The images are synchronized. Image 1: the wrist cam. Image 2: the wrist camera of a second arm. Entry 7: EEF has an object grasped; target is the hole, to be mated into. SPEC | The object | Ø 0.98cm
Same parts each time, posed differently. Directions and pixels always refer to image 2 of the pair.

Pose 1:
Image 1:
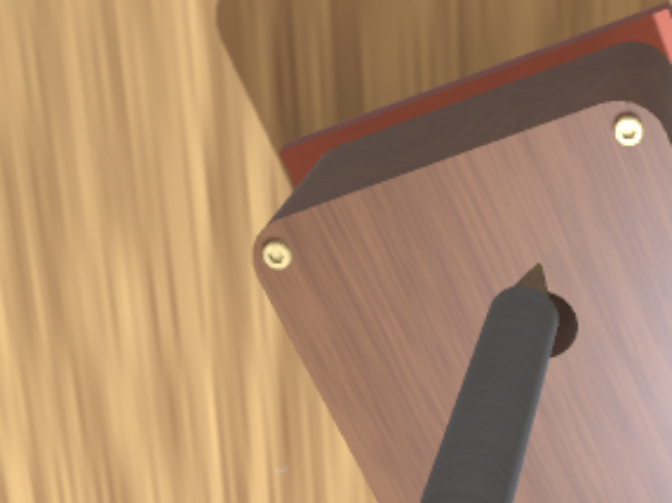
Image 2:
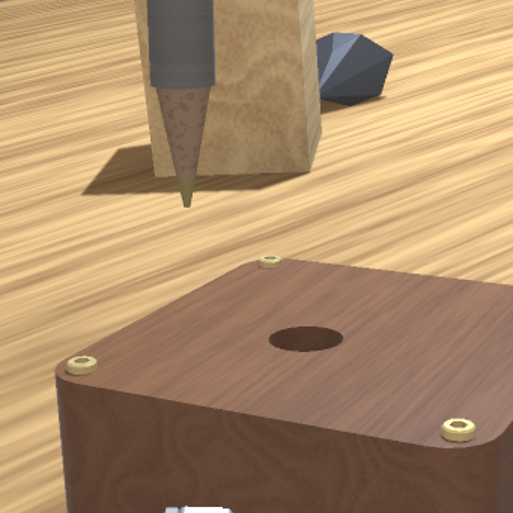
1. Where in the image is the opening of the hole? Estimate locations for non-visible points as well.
[305, 338]

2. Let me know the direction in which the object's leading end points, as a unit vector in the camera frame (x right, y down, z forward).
[0.00, 0.95, 0.30]

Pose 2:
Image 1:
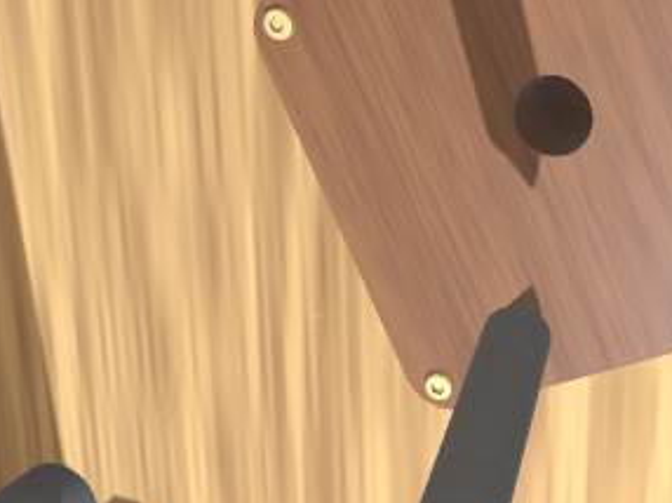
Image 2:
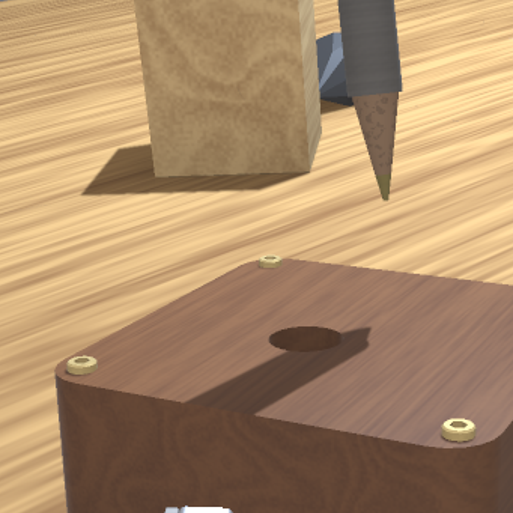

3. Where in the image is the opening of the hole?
[305, 338]

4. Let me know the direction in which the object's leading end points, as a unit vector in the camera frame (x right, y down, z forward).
[0.11, 0.98, 0.17]

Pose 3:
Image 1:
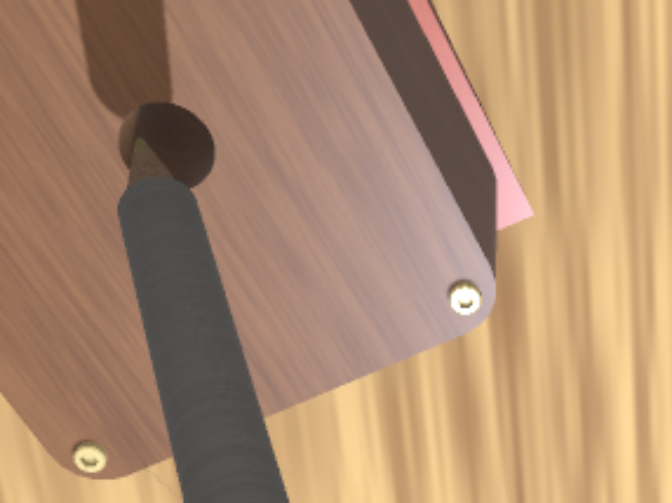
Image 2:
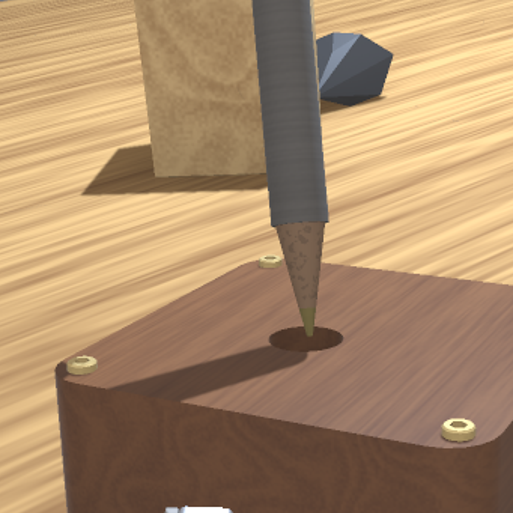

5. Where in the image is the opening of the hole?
[305, 338]

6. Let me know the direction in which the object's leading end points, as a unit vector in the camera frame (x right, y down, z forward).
[0.09, 1.00, -0.02]
